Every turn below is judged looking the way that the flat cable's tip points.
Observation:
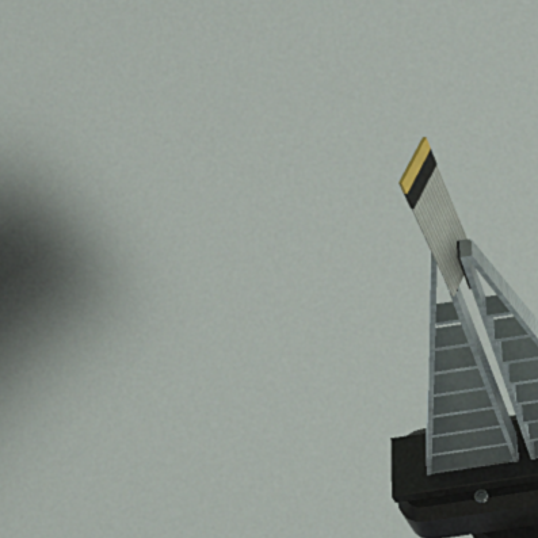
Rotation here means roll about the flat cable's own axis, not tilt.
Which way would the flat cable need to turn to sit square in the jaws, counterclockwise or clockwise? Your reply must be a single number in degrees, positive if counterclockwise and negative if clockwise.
-26
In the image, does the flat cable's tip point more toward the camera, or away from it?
toward
